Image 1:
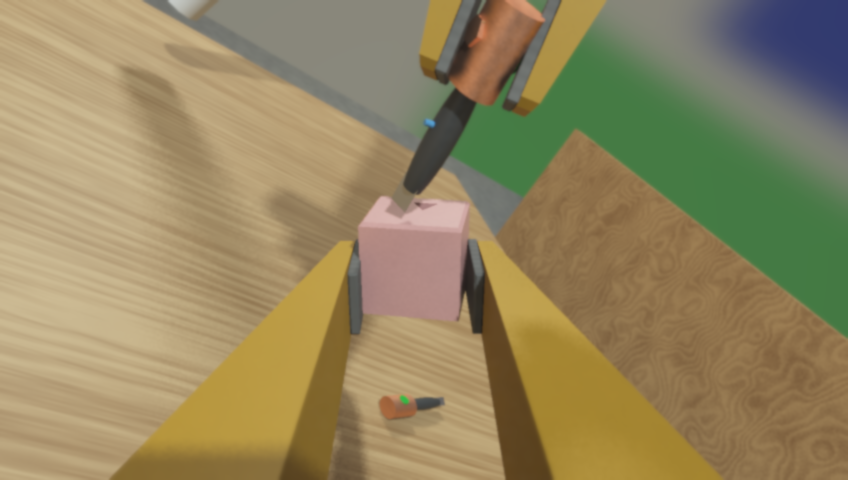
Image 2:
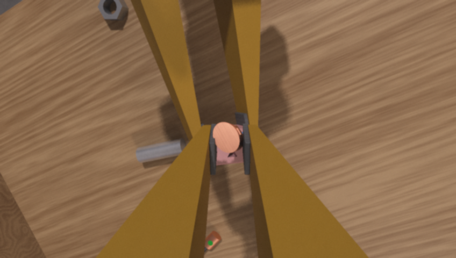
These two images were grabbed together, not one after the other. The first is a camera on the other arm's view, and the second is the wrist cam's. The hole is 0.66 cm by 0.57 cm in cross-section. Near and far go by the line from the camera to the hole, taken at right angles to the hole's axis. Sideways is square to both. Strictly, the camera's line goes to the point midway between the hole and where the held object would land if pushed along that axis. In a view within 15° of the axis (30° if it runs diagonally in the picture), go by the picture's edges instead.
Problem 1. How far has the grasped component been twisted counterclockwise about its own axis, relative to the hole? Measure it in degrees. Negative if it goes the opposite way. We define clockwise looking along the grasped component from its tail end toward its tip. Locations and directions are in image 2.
27
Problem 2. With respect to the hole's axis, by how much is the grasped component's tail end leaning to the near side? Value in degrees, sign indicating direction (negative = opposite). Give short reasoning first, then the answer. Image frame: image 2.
Tip at [240, 137]
50 mm back along its center line: [226, 137]
If it were straight, that would be at [281, 150]
The difference has a component of 49.2 px to the near side
At about 1.99 px/mm, that's 49.2 / 1.99 = 24.7 mm
Its tail end leans asin(24.7 / 50) = 30° that way, so its tip points to the far side
So: 30
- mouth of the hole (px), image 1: [424, 205]
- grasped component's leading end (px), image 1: [402, 204]
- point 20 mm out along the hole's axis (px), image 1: [425, 128]
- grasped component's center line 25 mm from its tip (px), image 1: [452, 119]
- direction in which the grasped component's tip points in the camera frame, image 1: [-0.45, 0.72, 0.53]
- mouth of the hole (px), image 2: [232, 153]
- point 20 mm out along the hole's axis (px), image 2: [245, 160]
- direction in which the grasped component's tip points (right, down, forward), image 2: [0.15, 0.02, 0.99]
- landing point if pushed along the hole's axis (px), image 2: [237, 136]
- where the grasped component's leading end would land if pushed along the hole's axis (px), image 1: [402, 218]
